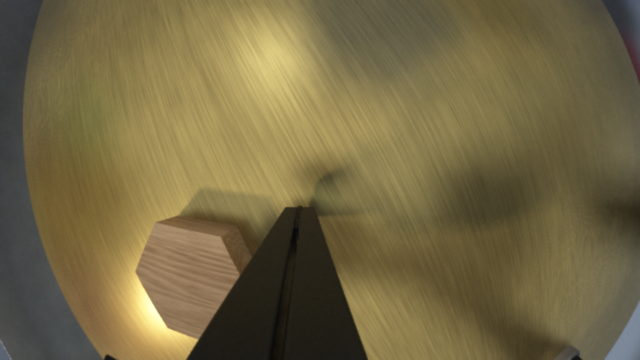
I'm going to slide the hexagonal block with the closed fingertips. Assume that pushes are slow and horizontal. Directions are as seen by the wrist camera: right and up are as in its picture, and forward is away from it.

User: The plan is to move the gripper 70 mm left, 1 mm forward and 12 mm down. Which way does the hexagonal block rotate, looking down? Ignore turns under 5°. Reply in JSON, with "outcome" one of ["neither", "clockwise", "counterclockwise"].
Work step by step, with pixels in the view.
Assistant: The push goes from (300, 218) to (178, 234).
In the view, it goes mostly left.
The center of mass is at (197, 282).
The push's line passes above the center of mass.
Pushing left, above the center of mass, turns it counterclockwise.
Answer: {"outcome": "counterclockwise"}

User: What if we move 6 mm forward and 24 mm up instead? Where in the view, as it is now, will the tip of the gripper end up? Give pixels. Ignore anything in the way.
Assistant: (301, 168)

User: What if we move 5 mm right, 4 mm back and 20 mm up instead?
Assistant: (311, 177)

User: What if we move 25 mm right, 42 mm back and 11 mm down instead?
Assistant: (367, 273)
